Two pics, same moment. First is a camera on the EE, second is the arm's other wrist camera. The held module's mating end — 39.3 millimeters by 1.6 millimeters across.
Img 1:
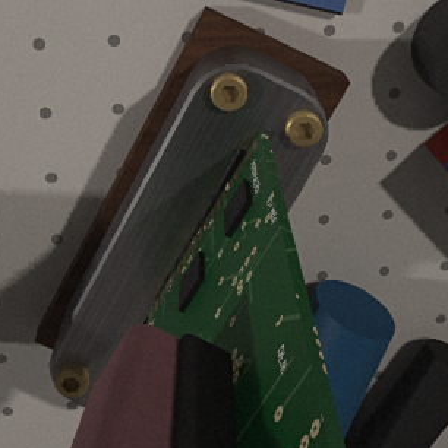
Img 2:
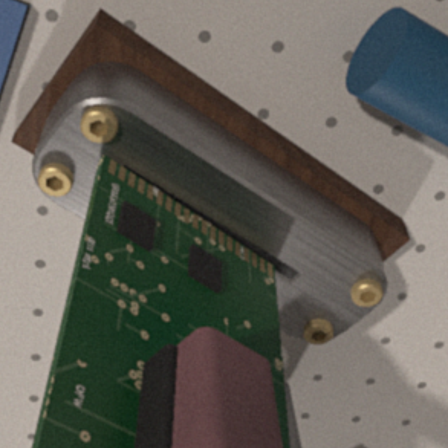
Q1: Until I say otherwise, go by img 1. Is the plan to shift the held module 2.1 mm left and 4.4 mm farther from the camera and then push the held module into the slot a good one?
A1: No. Turn the held module 2° counterclockwise, as seen from its back end. Then make that move, and slide it straight in.
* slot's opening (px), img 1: [193, 248]
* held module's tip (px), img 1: [206, 226]
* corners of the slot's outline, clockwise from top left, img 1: [241, 149], [254, 156], [149, 341], [137, 335]
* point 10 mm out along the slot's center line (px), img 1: [192, 283]
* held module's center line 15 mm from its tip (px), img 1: [206, 278]
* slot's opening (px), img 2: [213, 228]
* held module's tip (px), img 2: [191, 215]
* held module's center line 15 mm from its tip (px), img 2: [188, 271]
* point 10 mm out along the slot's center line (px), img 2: [212, 264]
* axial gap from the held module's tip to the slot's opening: 0.2 mm
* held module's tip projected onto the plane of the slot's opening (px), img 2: [191, 215]
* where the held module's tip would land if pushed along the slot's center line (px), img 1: [206, 225]
